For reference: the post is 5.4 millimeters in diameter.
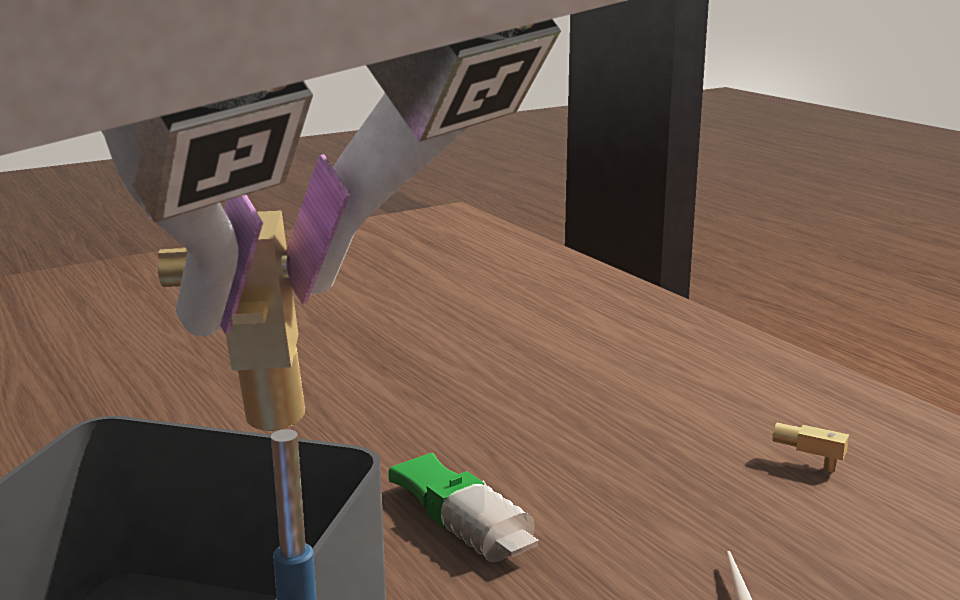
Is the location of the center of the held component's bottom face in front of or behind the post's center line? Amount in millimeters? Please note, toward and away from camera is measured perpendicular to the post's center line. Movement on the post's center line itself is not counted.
in front, 27.7 mm

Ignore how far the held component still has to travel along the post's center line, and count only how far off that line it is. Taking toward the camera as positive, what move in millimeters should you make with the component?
-27.7 mm

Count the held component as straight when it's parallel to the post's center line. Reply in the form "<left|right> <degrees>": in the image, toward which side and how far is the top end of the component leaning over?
left 3.5

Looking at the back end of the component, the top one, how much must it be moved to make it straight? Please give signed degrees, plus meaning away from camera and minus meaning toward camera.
+7.5°

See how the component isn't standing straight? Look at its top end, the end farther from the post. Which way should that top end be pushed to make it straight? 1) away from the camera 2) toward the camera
1

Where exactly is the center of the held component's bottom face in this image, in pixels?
(275, 414)

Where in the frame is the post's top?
(284, 435)

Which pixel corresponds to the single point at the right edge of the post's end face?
(297, 434)

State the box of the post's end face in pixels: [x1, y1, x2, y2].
[270, 429, 297, 441]

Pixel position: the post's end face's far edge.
(283, 429)

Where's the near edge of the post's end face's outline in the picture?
(284, 441)

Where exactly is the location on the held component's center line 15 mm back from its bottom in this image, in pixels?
(264, 340)

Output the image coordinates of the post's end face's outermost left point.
(270, 436)

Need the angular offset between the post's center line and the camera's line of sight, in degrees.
63.1°

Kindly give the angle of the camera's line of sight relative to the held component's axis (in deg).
56.8°

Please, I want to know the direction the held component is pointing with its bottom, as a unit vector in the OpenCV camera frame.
[0.04, 0.88, 0.47]

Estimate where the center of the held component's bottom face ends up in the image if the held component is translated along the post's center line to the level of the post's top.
(282, 505)
